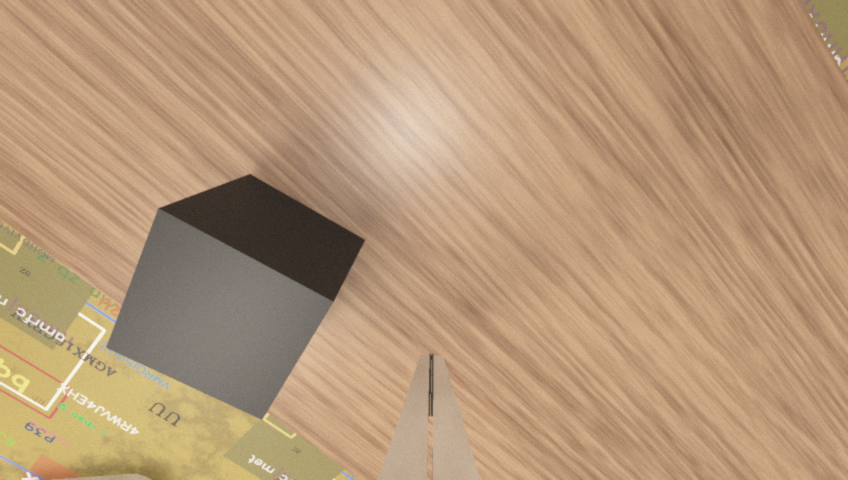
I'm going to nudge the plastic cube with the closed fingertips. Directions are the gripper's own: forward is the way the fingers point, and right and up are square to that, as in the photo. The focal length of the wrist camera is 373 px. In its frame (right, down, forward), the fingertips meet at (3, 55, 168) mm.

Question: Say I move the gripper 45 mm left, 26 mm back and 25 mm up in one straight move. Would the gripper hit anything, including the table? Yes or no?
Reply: Yes

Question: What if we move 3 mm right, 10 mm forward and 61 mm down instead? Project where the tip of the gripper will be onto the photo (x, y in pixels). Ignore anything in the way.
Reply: (436, 445)

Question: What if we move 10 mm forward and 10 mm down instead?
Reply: (431, 365)

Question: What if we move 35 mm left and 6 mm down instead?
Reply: (353, 370)
